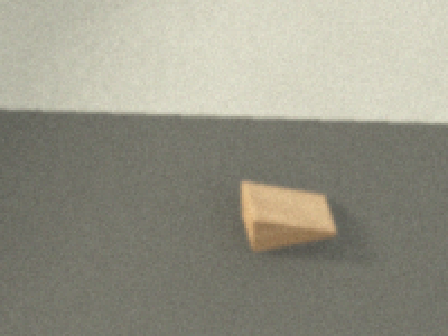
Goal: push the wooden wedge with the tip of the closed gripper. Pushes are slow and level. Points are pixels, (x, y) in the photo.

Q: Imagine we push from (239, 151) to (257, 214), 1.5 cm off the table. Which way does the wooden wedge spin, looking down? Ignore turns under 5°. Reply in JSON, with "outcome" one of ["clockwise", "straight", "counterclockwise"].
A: {"outcome": "counterclockwise"}
